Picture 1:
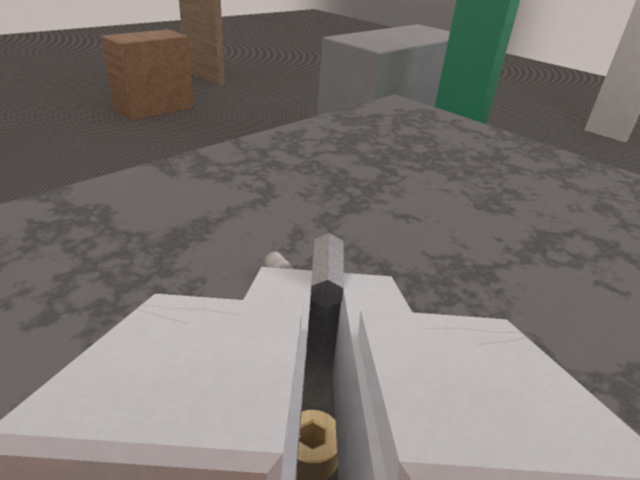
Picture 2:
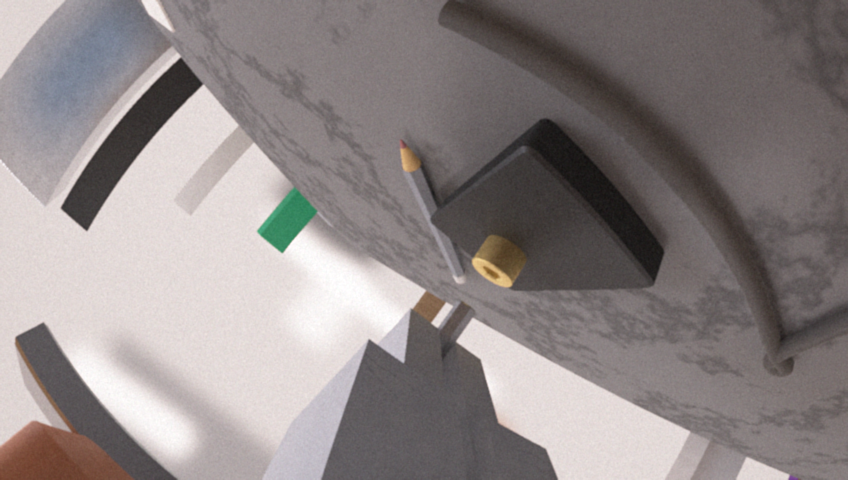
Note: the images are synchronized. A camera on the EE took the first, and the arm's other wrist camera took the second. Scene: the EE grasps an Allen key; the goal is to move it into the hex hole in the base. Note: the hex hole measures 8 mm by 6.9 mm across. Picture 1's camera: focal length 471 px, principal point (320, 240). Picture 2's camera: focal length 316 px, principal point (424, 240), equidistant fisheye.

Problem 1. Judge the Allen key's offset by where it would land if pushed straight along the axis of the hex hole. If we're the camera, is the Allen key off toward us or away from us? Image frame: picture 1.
away from us
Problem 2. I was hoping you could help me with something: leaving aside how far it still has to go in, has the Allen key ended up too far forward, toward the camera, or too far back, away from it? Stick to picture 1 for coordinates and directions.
back
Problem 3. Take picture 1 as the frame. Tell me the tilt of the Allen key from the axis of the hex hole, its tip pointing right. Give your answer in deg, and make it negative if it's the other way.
0
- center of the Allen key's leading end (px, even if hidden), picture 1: (316, 396)
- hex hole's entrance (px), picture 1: (312, 434)
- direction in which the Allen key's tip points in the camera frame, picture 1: [-0.07, 0.83, 0.56]
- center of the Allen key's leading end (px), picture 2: (467, 306)
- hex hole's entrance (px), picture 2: (491, 273)
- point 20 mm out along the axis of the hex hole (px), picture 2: (456, 323)
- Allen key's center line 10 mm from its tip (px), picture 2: (449, 331)
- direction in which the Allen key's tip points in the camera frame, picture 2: [0.59, -0.76, 0.26]
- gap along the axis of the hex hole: 13.2 mm
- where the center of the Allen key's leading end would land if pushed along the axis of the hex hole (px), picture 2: (488, 274)
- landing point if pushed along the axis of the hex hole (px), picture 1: (312, 427)
